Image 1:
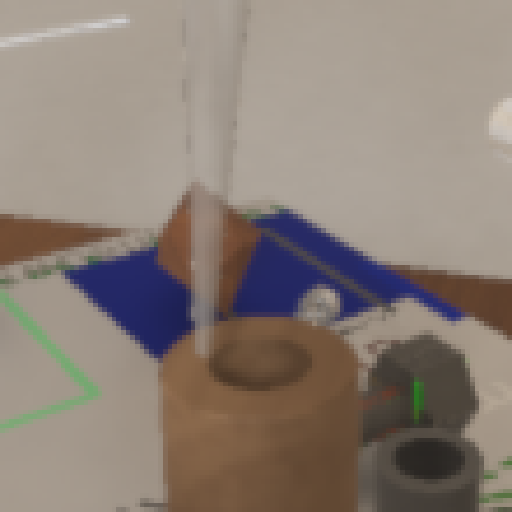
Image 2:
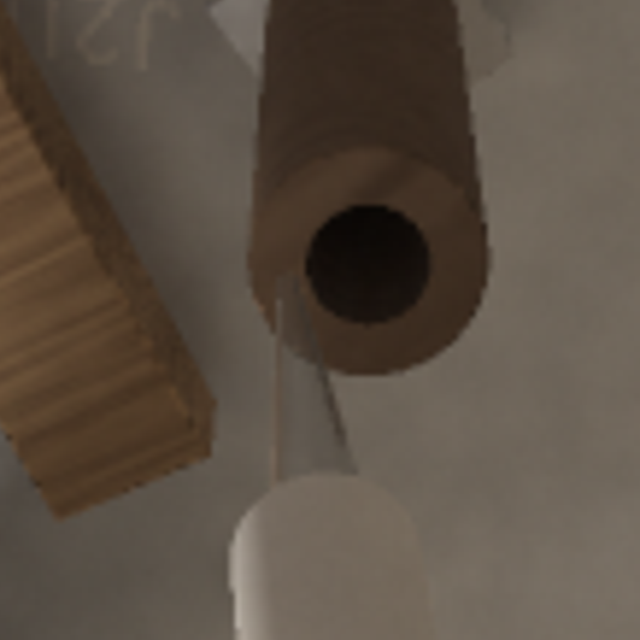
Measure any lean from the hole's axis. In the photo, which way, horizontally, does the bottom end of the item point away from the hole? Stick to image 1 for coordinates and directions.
Left

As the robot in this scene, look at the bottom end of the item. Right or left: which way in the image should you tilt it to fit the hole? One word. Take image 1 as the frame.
right

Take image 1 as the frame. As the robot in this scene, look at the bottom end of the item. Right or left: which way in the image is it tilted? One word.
left

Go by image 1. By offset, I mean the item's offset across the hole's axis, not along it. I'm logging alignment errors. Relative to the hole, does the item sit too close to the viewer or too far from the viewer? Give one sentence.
It sits too close to the viewer.

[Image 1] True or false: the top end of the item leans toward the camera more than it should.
False

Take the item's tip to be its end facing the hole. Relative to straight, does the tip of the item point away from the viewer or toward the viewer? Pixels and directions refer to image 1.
toward

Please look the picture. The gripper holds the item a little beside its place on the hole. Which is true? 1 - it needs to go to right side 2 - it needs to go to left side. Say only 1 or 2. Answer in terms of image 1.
1

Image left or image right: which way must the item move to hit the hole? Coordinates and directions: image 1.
Image right

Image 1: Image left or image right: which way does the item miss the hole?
Image left
